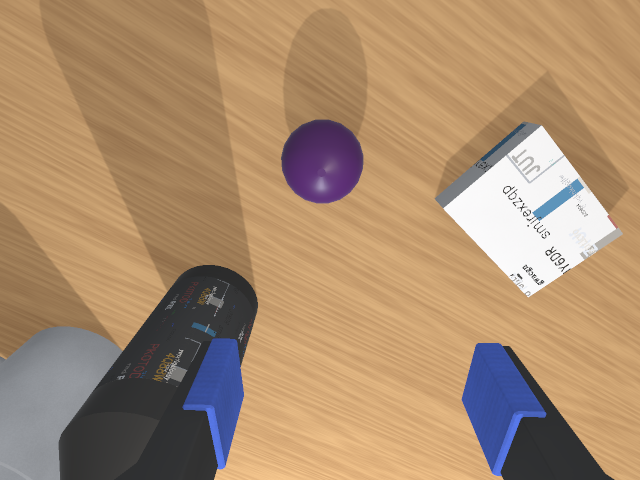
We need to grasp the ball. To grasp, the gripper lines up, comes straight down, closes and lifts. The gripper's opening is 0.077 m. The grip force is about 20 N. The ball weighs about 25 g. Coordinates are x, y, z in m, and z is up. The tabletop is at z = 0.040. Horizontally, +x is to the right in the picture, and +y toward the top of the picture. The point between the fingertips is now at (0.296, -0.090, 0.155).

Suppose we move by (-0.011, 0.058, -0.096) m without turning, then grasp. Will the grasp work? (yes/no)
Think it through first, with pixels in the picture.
Open fingertips: (251, 145) and (398, 146)
Their height above the table: 0.019 m
Way in: clear.
The fingers overlap it by 0.024 m from their tips.
Width at the pads: 0.042 m
Once gripped, the pads press on it head-on.
Weight: about 25 g
Center of mass: (322, 162), 0.008 m horizontally from the middle of where it's gripped
The pads can hold that.
Answer: yes
